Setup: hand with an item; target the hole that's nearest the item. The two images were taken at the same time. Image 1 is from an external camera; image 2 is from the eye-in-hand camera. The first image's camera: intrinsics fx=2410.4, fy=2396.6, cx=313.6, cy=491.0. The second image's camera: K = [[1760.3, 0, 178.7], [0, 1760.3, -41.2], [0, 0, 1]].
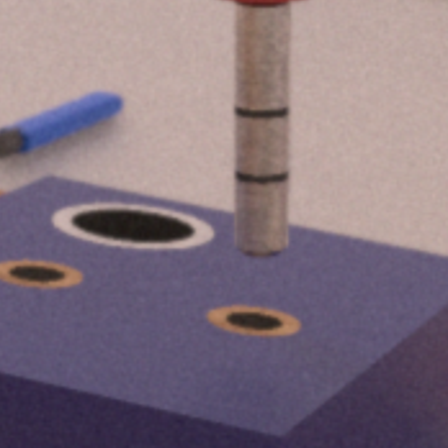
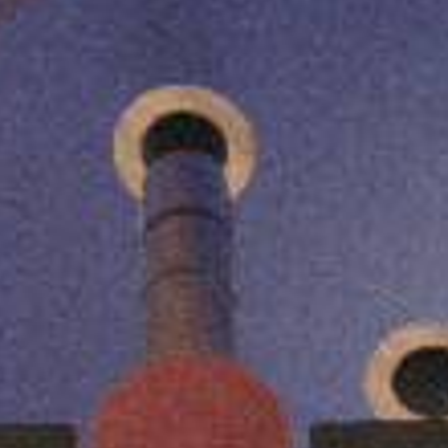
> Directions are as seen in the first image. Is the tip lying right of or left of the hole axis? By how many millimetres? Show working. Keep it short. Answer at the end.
Tip at [261, 252], hole at [254, 321]
Gap along the axis ≈ 9.1 mm
Pushed straight in, it lands at [253, 326]
Its miss has a component of 0.2 px left
Scale that way ≈ 8.48 px/mm
Offset = 0.2 / 8.48 = 0.0 mm
=> 0.0 mm
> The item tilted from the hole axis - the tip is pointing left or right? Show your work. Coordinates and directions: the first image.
Tip at [261, 252]
20 mm back along its center line: [261, 82]
If it were straight, that would be at [279, 83]
The difference has a component of 17.4 px left
At about 8.84 px/mm, that's 17.4 / 8.84 = 2.0 mm
Its rear end leans asin(2.0 / 20) = 6° that way, so its tip points right
=> right
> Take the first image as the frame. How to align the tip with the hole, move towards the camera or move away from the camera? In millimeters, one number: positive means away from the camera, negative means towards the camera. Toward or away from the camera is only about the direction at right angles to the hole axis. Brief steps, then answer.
The first image: tip at [261, 252], hole at [254, 321]
The second image: tip at [185, 182], hole at [184, 150]
Let g be the gap along the axis, d the offset away from the first image's camera, and s the offset to the right in the first image
s ≈ 0.0 mm
In the first image it looks 8.1 mm out along the axis: 0.96 g + 0.3 d = 8.1
In the second image it looks 2.3 mm out along the axis: 0.44 g + 0.87 d - 0.23 s = 2.3
Solving: g = 9.0 mm, d = -1.9 mm
=> 1.9
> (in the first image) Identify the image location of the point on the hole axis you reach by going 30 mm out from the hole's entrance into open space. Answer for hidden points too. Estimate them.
[280, 71]
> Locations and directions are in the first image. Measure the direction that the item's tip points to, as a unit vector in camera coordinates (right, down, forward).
[-0.01, 0.93, 0.37]
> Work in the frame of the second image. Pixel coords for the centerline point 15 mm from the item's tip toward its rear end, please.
[187, 295]
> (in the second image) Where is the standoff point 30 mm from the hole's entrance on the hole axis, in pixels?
[144, 361]
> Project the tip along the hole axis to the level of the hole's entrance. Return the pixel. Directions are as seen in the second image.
[195, 129]
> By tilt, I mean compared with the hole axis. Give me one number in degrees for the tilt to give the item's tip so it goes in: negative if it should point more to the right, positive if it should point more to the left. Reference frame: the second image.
-5°
